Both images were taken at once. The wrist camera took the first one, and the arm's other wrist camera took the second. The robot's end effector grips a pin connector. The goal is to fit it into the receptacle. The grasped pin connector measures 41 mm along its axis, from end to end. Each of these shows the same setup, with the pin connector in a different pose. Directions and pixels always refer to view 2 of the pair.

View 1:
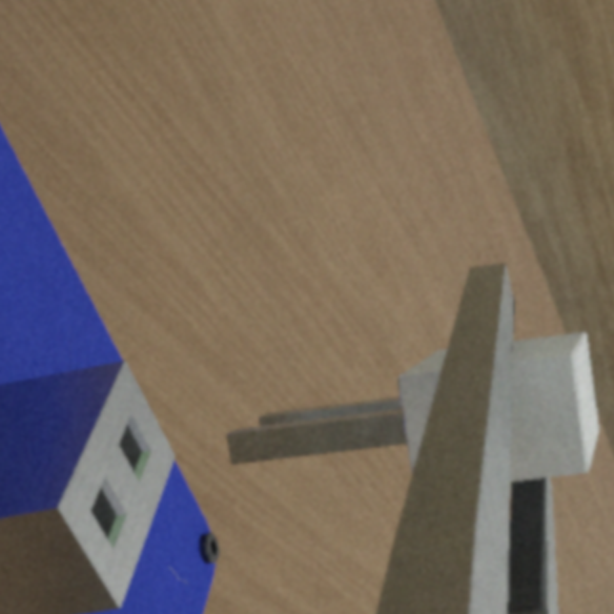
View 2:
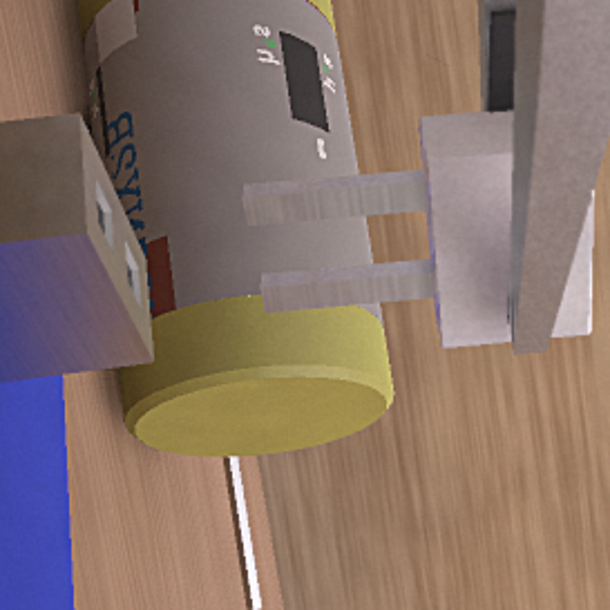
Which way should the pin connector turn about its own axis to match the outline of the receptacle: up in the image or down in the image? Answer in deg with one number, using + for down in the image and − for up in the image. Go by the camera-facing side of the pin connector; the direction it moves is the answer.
+28

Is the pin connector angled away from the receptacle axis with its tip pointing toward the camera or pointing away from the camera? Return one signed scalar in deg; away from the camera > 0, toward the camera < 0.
+3

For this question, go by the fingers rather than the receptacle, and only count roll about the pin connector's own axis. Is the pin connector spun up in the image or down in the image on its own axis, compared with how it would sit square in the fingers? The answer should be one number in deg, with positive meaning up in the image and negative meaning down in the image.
+28

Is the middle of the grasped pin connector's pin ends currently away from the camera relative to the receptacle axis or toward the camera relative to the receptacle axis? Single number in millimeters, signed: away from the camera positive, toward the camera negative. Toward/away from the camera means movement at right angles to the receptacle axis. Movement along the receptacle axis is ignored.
+3

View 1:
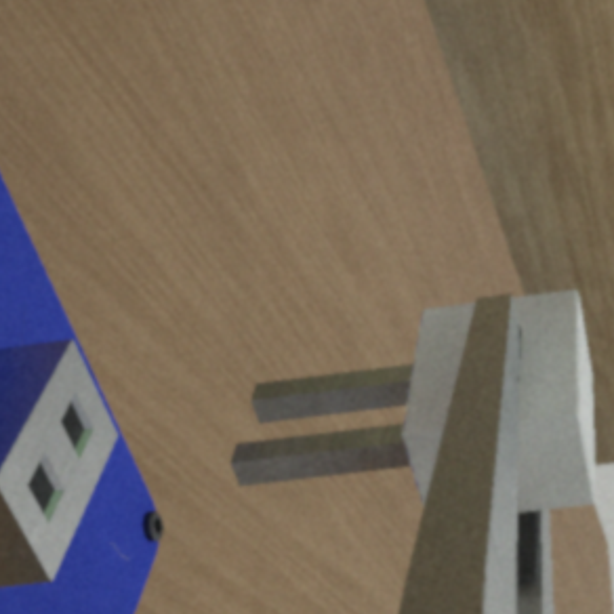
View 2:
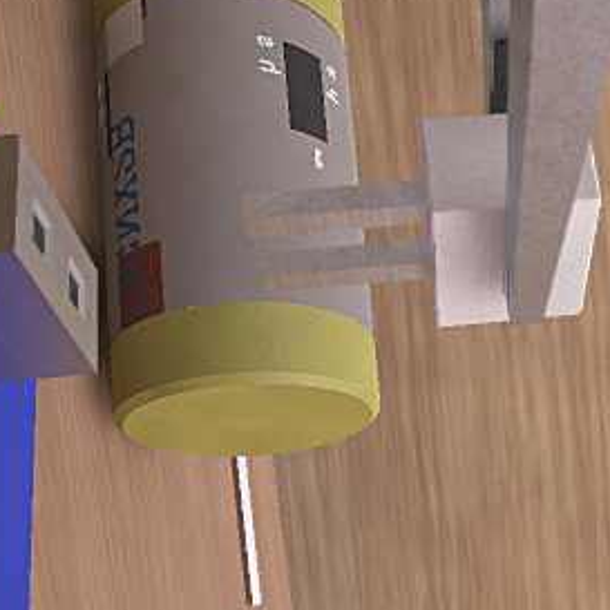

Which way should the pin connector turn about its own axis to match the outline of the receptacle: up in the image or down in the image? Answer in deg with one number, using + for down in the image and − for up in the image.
0

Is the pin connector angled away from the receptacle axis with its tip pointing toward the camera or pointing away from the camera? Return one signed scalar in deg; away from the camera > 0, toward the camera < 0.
0

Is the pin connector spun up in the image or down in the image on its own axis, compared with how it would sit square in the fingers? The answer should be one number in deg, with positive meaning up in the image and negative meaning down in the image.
0

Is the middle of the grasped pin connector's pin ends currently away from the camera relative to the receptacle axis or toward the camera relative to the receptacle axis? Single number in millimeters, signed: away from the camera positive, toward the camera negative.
0
